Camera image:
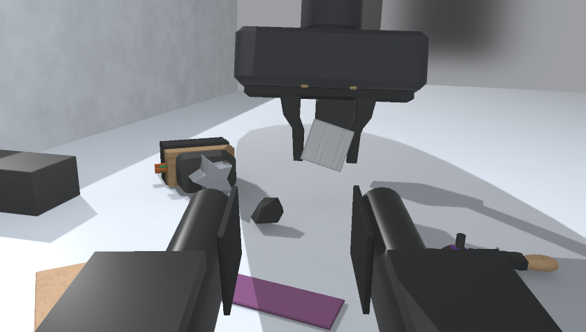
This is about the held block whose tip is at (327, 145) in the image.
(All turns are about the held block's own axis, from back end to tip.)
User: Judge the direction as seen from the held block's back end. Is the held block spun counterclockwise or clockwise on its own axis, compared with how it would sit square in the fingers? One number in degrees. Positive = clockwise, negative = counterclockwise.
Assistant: -16
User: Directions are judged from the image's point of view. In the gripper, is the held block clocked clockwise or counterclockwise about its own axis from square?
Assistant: Clockwise
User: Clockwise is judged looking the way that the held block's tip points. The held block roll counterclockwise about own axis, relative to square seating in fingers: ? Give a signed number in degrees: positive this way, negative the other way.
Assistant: 16
